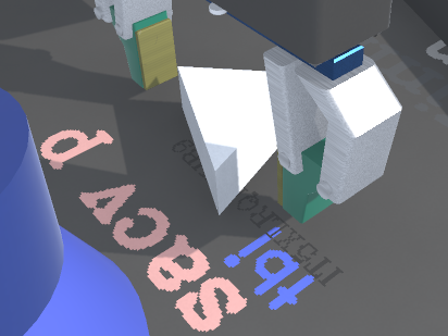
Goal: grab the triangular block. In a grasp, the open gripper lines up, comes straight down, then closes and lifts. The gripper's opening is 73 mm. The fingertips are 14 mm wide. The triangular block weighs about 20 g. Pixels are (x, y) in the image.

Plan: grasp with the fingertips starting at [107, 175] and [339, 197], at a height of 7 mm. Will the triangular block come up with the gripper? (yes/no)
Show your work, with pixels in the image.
Way in: clear.
The fingers overlap it by 12 mm from their tips.
Width at the pads: 11 mm
Once gripped, the pads press on it about 25° from head-on.
Weight: about 20 g
Center of mass: [235, 121], 27 mm horizontally from the middle of where it's gripped
The pads can hold that.
Answer: yes
